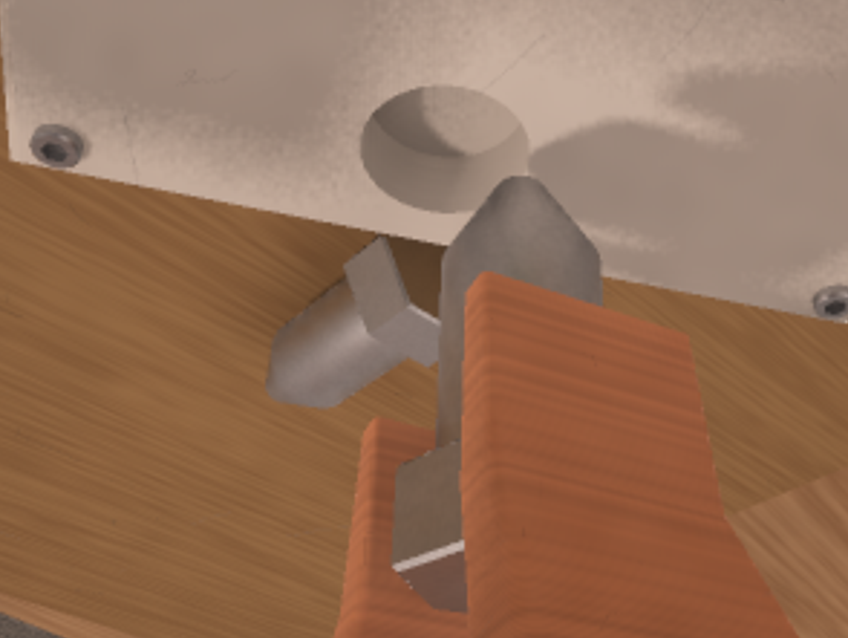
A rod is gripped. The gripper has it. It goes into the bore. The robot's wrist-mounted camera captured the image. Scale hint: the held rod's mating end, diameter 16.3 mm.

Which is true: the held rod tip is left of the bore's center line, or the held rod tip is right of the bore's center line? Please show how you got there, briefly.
Tip at (520,191), bore at (445,153)
Gap along the axis ≈ 5.0 mm
Pushed straight in, it lands at (519,159)
Its miss has a component of 74.4 px right
Scale that way ≈ 9.13 px/mm
Offset = 74.4 / 9.13 = 8.1 mm
So: right
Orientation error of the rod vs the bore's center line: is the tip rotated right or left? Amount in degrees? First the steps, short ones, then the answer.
Tip at (520,191)
10 mm back along its center line: (521,268)
If it were straight, that would be at (521,261)
The difference has a component of 0.0 px left
At about 9.82 px/mm, that's 0.0 / 9.82 = 0.0 mm
Its tail end leans asin(0.0 / 10) = 0° that way
So: 0 degrees
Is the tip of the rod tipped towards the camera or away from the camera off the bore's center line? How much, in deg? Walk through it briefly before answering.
If it were straight, the rod would be seen about 44° from end-on
It's seen about 51° from end-on
Its tail end leans 51 - 44 = 7° away from the camera, so its tip points towards the camera
So: towards, 7 degrees
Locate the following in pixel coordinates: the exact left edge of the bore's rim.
(360,151)
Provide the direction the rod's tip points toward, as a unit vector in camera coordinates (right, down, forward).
[-0.01, -0.85, 0.53]
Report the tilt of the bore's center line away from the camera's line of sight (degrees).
42 degrees
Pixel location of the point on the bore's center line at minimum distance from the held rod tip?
(444,185)
